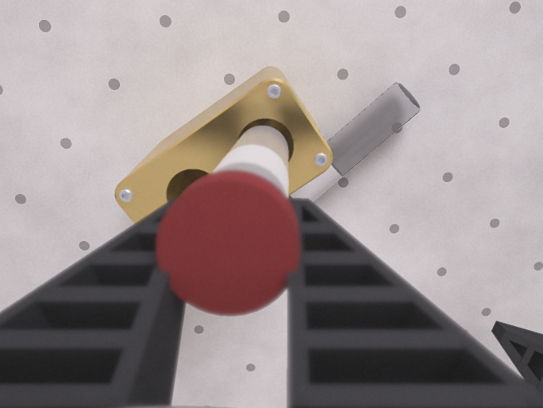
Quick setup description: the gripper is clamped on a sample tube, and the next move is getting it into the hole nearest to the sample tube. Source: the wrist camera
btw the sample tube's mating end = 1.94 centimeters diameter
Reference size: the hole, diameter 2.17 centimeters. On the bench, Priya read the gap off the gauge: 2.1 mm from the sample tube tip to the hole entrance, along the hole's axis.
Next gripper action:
Swing the sample tube's tail end 3° right and 4° down in the image, pivoting on its leading end. Shift the sample tube 0.11 cm right and 0.12 cm up in the image. Then push it straight in.
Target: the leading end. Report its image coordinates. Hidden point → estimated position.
(262, 150)
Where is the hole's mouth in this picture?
(265, 146)
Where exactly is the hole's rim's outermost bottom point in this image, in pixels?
(265, 173)
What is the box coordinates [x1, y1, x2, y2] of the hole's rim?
[237, 118, 293, 173]
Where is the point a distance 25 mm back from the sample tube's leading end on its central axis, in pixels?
(258, 162)
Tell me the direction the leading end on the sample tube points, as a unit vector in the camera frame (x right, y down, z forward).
[0.00, -0.22, 0.98]
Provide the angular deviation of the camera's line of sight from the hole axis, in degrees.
13
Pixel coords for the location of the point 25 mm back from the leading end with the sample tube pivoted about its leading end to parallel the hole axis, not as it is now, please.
(262, 168)
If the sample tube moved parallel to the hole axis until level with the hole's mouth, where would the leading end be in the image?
(262, 149)
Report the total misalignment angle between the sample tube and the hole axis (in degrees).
5
